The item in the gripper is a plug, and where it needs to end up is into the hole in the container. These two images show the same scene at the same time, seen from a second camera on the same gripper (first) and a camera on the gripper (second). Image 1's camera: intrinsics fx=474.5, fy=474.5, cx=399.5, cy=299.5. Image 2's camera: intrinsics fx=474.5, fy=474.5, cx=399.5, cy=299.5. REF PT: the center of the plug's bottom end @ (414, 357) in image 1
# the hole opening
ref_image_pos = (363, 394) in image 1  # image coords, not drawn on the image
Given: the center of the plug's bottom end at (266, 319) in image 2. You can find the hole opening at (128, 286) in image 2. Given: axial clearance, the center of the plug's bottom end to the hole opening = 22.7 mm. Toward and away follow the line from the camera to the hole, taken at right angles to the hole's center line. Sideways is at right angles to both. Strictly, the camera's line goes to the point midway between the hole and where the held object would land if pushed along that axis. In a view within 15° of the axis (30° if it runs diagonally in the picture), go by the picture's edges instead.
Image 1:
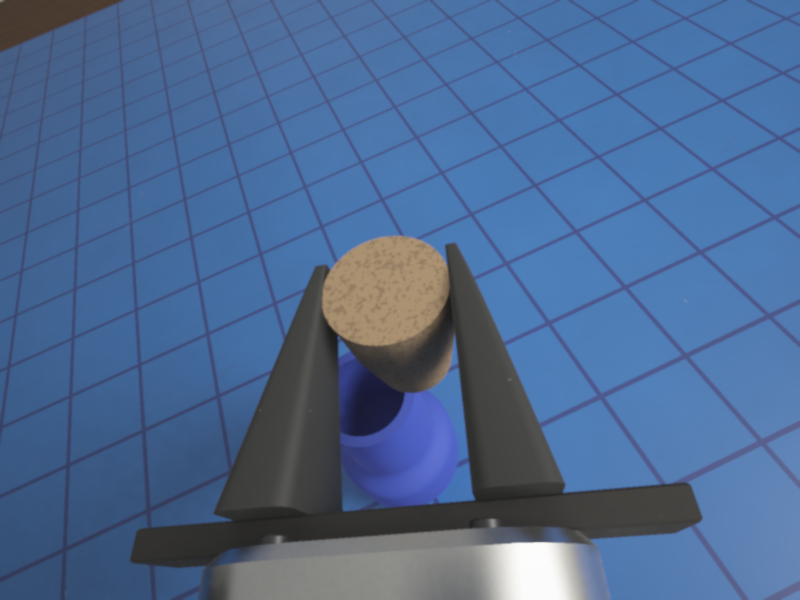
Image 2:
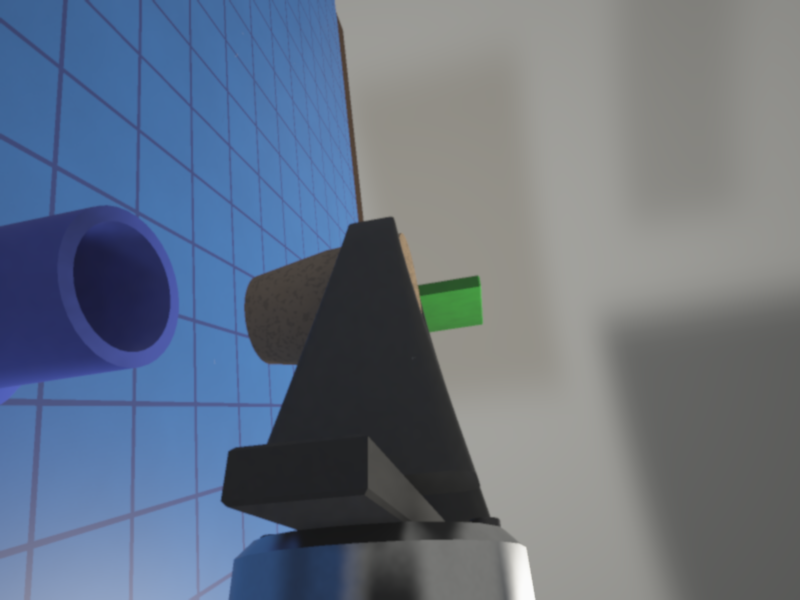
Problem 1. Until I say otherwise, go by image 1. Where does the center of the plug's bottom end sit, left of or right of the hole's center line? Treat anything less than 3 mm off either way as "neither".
Right
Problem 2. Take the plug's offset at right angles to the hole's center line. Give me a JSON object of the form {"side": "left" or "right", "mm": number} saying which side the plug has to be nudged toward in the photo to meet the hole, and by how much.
{"side": "left", "mm": 20.2}
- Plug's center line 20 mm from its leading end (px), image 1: (400, 325)
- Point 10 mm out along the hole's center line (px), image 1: (355, 383)
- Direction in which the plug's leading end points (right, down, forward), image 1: [0.21, 0.53, 0.82]
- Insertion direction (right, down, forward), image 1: [0.21, 0.53, 0.82]
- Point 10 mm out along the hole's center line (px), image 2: (168, 279)
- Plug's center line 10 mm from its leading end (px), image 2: (302, 313)
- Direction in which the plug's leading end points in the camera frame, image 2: [-0.98, 0.16, 0.14]
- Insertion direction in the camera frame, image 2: [-0.98, 0.16, 0.14]
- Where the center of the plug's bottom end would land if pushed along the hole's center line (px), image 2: (185, 332)
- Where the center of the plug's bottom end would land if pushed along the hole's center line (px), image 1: (426, 386)
